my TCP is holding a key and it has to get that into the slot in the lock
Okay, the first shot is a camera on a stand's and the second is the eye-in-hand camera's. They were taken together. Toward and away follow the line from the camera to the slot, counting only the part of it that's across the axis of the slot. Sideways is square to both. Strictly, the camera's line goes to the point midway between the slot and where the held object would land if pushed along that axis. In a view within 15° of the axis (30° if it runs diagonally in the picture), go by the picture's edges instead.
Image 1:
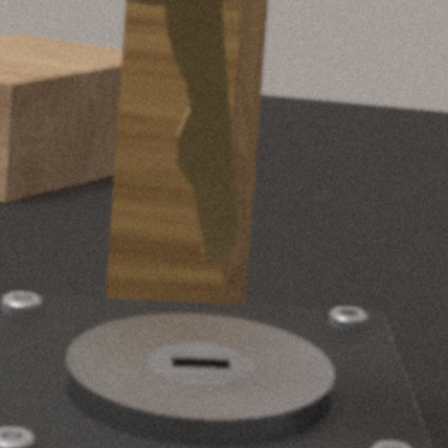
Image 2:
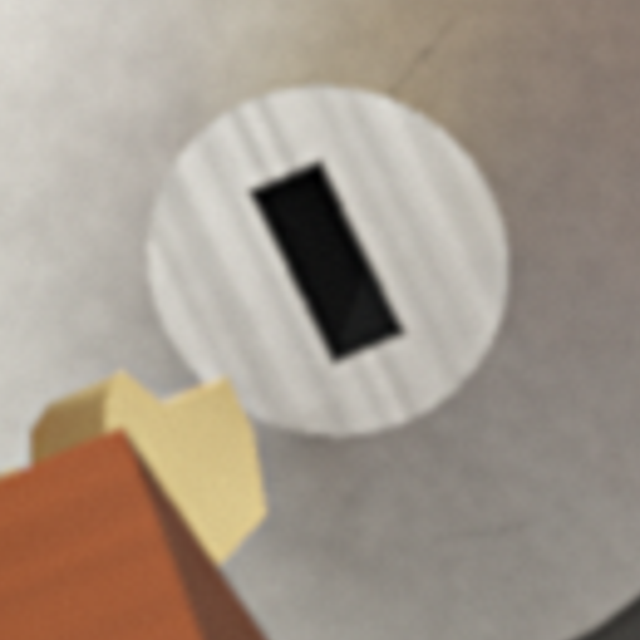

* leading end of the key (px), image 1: (212, 260)
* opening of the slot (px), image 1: (201, 363)
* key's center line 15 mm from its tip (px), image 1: (202, 135)
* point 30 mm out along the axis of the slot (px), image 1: (221, 119)
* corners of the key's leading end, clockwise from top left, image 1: (203, 257), (220, 256), (221, 263), (204, 264)
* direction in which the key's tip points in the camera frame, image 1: [0.06, 0.97, 0.25]
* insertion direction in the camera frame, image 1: [-0.09, 0.96, 0.25]
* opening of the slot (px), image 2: (327, 261)
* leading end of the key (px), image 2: (204, 417)
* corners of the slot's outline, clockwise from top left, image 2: (247, 189), (321, 157), (407, 333), (332, 364)
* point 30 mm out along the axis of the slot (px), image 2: (208, 556)
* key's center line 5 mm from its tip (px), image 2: (175, 444)
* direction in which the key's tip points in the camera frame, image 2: [0.25, -0.04, 0.97]
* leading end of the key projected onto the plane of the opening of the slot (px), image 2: (259, 292)
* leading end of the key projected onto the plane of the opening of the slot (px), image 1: (202, 372)

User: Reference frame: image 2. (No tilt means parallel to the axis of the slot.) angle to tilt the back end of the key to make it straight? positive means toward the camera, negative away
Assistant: -7°

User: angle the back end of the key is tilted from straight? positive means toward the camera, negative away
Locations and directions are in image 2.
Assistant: +7°

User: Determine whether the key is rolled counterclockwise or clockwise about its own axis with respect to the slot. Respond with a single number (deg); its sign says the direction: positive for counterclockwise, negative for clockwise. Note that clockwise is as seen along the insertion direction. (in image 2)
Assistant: 0

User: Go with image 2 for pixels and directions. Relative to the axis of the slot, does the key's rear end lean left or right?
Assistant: left

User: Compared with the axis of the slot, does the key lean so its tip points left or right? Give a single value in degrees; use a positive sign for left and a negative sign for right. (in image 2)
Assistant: -6

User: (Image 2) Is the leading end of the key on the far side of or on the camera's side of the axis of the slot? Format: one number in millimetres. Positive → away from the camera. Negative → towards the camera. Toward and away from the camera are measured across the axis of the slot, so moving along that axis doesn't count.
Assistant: 2.0

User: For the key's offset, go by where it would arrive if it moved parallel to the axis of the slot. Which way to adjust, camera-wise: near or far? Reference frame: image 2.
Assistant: Near.
